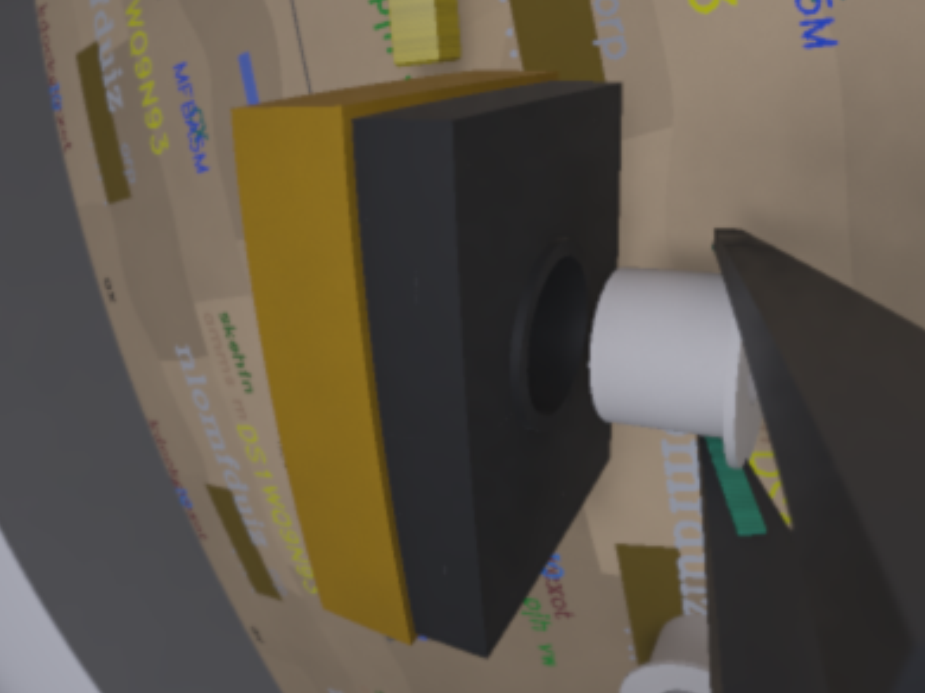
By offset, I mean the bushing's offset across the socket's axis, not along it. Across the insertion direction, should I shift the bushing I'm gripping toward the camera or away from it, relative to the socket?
I should shift it toward the camera.

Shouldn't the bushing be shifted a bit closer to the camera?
Yes

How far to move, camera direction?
7.0 mm toward the camera.

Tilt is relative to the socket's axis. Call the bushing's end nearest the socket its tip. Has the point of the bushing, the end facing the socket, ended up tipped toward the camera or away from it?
Away from it

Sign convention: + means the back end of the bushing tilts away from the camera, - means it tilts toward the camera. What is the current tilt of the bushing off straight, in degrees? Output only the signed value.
-5

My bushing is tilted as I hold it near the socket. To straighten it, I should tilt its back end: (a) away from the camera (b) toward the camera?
a

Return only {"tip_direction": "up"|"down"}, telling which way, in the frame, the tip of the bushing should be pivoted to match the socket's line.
{"tip_direction": "up"}
